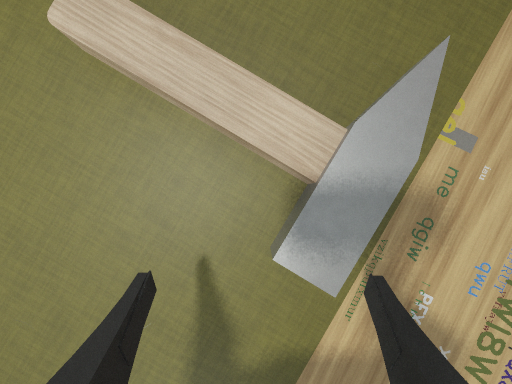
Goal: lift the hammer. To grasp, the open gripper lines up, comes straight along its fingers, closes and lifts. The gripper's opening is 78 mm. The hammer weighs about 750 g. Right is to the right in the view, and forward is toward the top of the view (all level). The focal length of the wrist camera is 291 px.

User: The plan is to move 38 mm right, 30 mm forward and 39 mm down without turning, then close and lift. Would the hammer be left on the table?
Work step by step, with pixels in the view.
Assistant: Open fingertips: (257, 197) and (413, 199)
Their height above the table: 8 mm
Way in: clear.
The fingers overlap it by 32 mm from their tips.
Width at the pads: 49 mm
Once gripped, the pads press on it head-on.
Weight: about 750 g
Center of mass: (339, 174)
The pads can hold that.
Answer: No

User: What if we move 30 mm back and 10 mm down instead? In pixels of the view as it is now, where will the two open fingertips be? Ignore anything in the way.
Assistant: (163, 348) and (357, 352)

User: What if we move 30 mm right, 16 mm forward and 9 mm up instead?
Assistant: (233, 241) and (466, 244)

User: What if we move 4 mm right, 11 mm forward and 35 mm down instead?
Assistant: (189, 236) and (349, 238)
